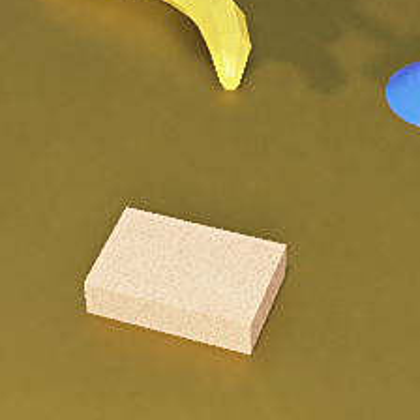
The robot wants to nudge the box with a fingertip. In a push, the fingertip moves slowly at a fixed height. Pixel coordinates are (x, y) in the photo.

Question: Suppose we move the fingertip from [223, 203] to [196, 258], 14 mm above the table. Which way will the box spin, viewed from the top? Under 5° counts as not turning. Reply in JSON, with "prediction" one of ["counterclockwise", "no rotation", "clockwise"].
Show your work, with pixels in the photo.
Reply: In the photo, it goes mostly down.
The center of mass is at [186, 278].
The push's line passes through the center of mass.
Pushing down, through the center of mass, slides it with almost no turn.
Answer: {"prediction": "no rotation"}
